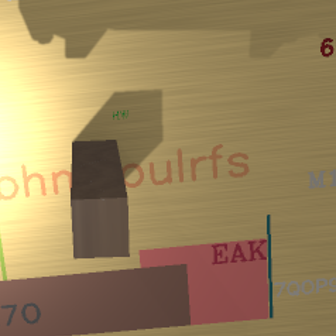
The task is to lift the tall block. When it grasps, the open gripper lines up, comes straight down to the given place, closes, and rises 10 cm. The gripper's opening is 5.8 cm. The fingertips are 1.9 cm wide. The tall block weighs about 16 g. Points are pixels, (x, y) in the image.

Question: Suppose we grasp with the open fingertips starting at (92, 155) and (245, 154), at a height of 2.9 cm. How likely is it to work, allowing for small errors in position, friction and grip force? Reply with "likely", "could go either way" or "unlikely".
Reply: unlikely
